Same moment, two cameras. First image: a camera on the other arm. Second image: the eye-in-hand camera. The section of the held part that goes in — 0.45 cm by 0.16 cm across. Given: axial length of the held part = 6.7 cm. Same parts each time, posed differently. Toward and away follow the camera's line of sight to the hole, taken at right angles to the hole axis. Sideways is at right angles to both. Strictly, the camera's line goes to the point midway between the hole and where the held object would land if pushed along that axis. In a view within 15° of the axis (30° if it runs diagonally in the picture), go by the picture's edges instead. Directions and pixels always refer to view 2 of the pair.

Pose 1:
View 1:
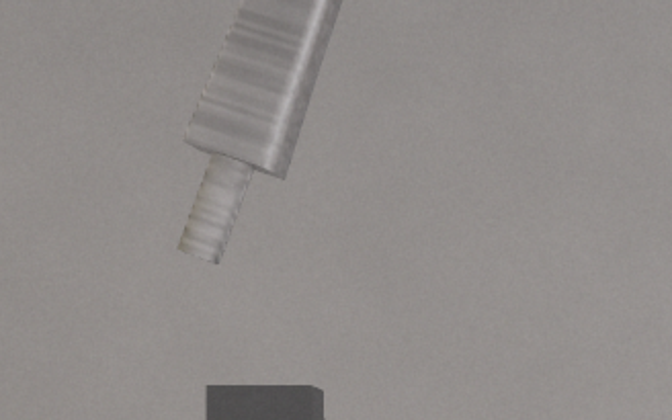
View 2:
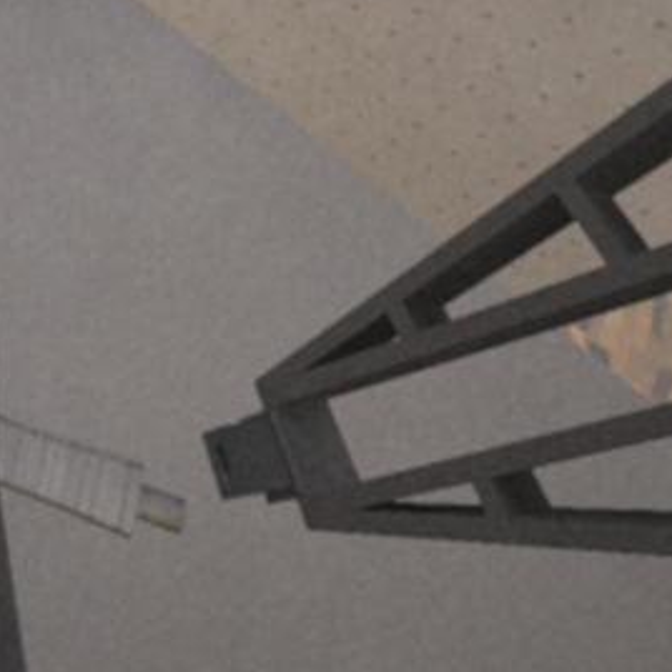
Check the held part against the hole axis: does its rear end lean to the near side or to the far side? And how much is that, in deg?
far side, 1°
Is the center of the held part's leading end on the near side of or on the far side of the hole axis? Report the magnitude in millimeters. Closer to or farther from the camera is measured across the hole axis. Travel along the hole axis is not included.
near side, 0.8 mm
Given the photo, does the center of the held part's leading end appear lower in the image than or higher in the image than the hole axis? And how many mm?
lower, 5.6 mm
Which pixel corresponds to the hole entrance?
[222, 462]

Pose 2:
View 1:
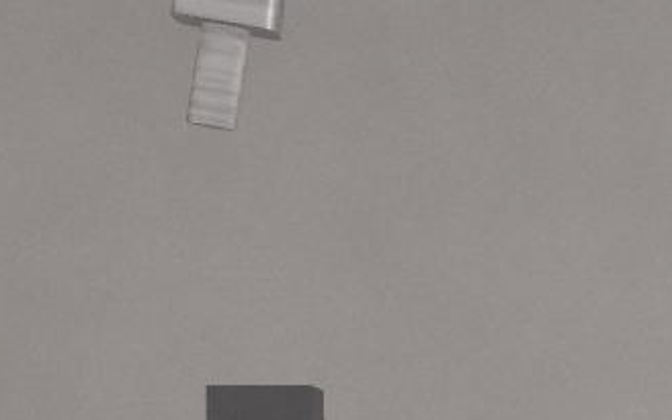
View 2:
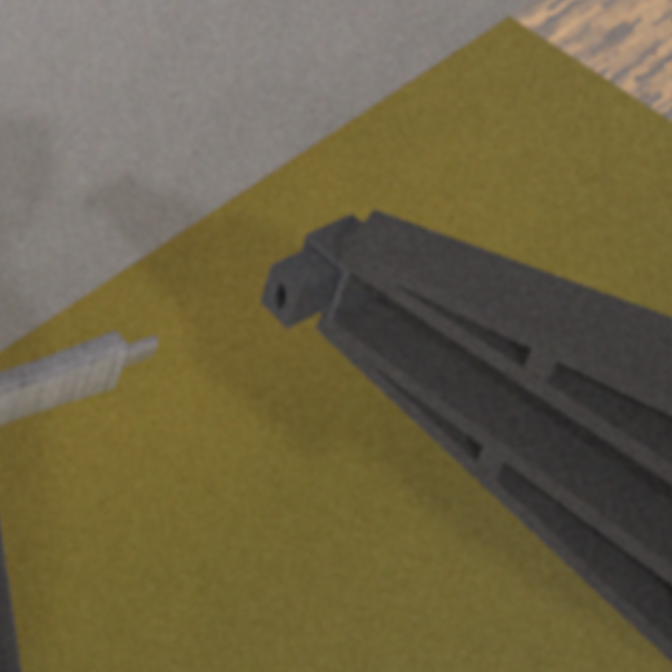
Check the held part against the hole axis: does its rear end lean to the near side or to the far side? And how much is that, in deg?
near side, 9°
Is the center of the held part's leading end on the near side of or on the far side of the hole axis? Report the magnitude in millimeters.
far side, 7.3 mm
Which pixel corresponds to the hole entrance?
[279, 296]

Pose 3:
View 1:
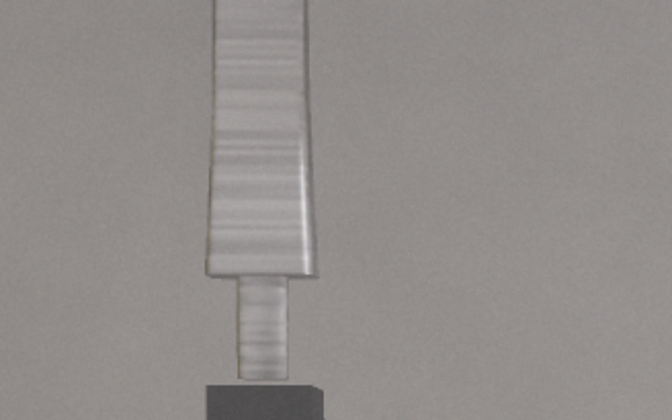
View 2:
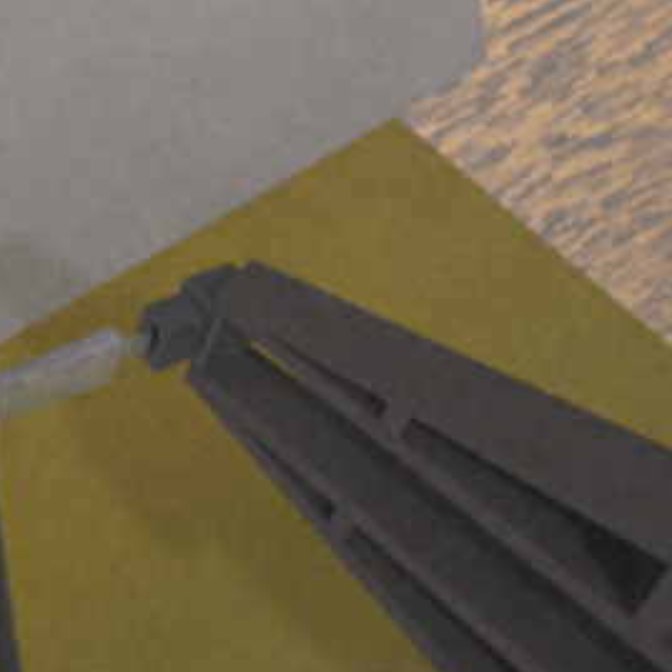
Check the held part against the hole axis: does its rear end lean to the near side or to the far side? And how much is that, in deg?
0°
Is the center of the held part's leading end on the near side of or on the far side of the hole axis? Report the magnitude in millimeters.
far side, 0.2 mm
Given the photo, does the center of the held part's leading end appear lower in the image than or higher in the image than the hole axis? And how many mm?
lower, 0.1 mm
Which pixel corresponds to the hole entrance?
[150, 338]
